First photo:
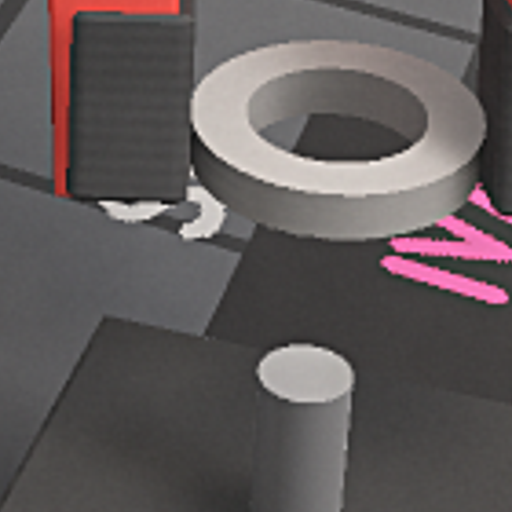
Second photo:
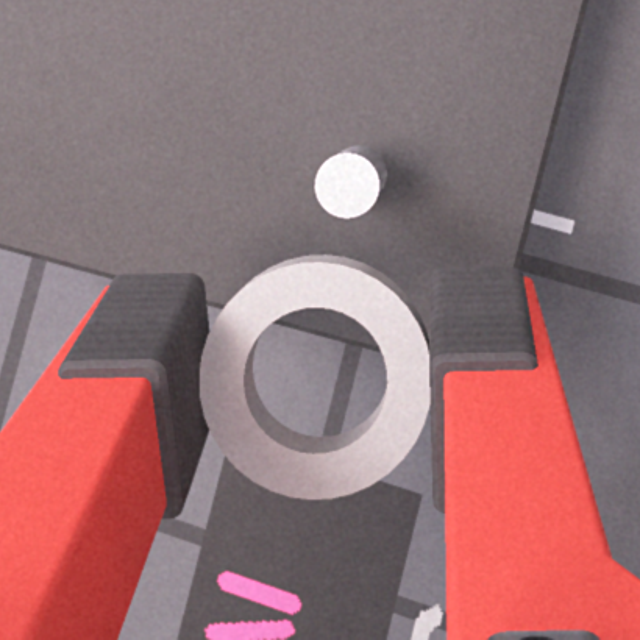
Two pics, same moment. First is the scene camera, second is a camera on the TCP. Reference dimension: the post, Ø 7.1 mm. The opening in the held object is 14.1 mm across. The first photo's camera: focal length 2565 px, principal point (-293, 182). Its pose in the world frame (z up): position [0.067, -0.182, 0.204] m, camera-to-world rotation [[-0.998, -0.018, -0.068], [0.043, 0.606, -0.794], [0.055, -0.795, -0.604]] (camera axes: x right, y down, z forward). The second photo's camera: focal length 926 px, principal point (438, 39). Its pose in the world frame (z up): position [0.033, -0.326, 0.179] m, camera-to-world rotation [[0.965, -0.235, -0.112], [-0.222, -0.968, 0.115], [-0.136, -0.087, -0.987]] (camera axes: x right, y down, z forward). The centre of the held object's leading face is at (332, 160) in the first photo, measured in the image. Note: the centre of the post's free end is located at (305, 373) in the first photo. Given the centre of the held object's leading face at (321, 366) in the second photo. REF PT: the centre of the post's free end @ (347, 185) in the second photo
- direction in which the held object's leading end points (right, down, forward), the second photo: [0.01, 0.05, 1.00]

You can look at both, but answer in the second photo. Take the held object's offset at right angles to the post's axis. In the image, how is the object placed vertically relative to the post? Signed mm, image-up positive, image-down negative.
-18 mm

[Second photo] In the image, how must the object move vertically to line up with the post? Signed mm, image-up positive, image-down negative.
+18 mm
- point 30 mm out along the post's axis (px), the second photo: (307, 225)
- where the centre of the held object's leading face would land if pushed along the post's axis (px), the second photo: (331, 344)
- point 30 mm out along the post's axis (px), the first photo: (332, 37)
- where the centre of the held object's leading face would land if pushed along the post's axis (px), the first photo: (325, 242)

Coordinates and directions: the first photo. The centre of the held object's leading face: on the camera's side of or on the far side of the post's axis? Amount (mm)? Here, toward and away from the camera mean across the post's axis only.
18 mm to the far side
